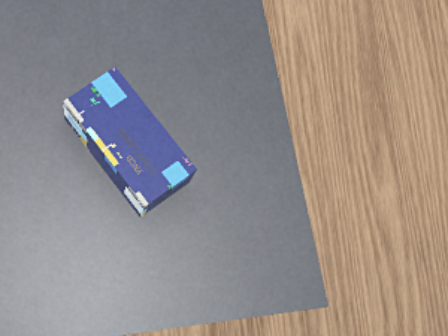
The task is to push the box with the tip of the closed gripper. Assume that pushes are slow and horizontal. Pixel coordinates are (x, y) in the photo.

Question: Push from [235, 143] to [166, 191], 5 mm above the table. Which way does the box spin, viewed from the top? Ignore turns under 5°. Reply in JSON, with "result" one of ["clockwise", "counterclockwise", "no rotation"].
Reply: {"result": "clockwise"}
